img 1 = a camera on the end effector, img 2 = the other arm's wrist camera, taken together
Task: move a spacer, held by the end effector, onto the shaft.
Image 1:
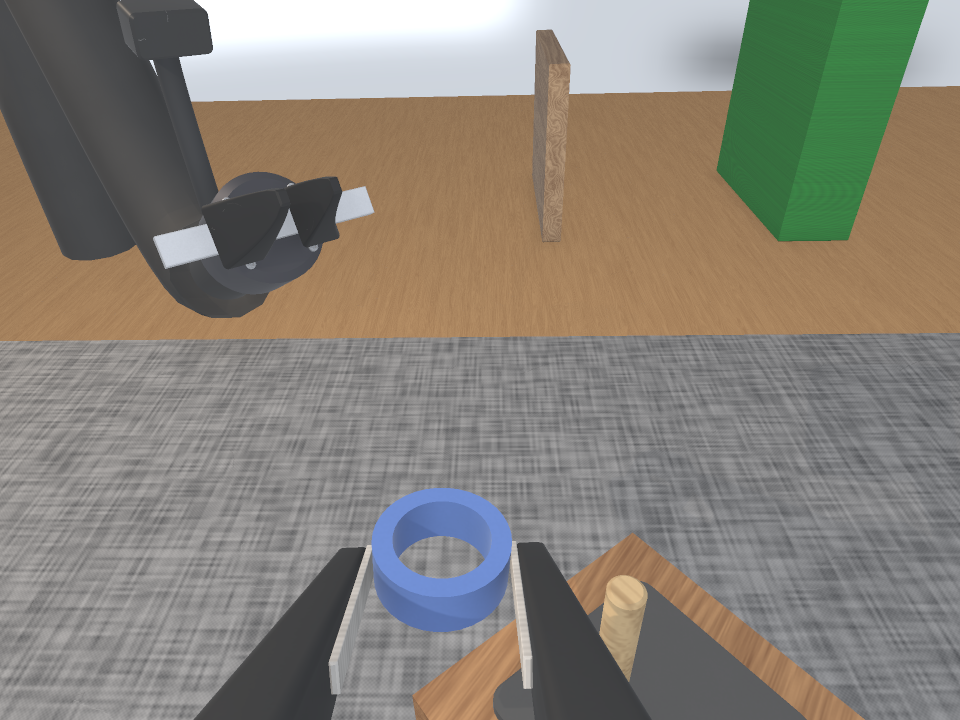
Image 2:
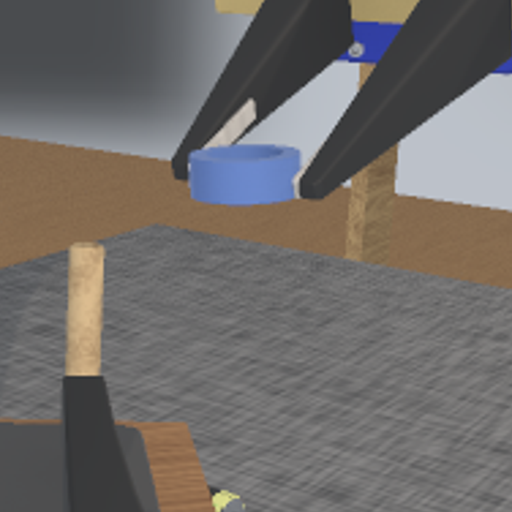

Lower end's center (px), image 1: (441, 572)
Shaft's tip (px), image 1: (627, 589)
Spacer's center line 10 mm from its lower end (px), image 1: (442, 538)
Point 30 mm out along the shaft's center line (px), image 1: (644, 498)
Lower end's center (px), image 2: (245, 194)
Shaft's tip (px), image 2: (87, 245)
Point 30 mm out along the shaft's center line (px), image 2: (90, 132)
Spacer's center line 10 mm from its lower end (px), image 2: (244, 154)
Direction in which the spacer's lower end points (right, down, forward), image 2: [0.06, 0.98, 0.20]
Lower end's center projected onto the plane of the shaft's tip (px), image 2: (241, 266)
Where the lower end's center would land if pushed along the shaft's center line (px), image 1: (446, 625)

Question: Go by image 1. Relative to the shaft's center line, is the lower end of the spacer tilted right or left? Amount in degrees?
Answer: Left, 3.7°

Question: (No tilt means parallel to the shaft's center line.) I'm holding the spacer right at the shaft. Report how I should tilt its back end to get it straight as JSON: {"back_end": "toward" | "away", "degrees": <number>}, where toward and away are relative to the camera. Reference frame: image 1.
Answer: {"back_end": "toward", "degrees": 2.6}

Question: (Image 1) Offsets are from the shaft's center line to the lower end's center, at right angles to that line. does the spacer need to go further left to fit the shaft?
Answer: no

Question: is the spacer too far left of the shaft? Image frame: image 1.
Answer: yes

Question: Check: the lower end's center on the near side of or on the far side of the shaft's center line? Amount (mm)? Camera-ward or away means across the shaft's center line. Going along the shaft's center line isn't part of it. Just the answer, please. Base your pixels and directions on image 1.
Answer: Near side, 13.4 mm

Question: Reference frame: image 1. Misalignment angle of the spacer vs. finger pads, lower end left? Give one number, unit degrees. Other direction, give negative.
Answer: 4.1

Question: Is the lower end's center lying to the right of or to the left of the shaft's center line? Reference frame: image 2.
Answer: Right

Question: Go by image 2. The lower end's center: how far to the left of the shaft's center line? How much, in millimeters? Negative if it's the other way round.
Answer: -39.3
